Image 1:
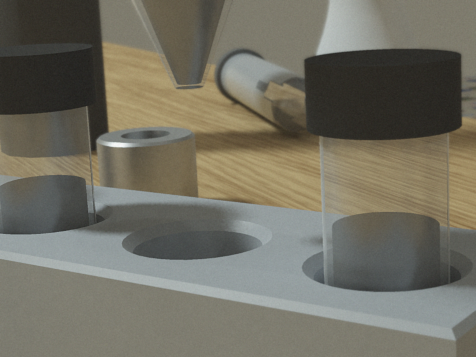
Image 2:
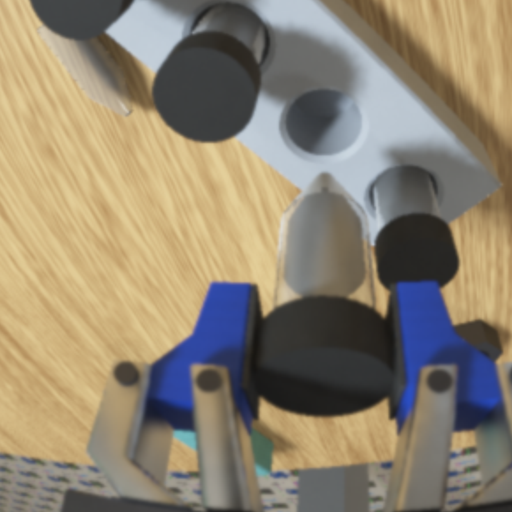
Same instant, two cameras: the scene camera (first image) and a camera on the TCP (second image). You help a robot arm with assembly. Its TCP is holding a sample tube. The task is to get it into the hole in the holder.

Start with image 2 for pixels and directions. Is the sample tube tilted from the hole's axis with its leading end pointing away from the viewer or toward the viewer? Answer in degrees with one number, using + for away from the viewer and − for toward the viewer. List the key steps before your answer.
If it were straight, the sample tube would be seen about 36° from end-on
It's seen about 36° from end-on
Its rear end leans 36 - 36 = 0°
Final answer: 0

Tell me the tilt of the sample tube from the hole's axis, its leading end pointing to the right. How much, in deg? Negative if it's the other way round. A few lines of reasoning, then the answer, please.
Leading end at (324, 179)
50 mm back along its center line: (324, 322)
If it were straight, that would be at (324, 322)
The difference has a component of 0.4 px to the left
At about 4.86 px/mm, that's 0.4 / 4.86 = 0.1 mm
Its rear end leans asin(0.1 / 50) = 0° that way
Final answer: 0
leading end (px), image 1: (189, 87)
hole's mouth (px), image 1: (197, 238)
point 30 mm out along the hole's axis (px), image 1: (188, 87)
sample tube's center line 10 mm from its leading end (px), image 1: (186, 35)
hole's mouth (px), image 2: (323, 126)
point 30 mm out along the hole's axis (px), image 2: (323, 180)
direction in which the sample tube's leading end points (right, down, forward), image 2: [0.01, -0.53, 0.85]
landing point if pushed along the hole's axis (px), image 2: (324, 126)
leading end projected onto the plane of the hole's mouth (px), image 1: (198, 237)
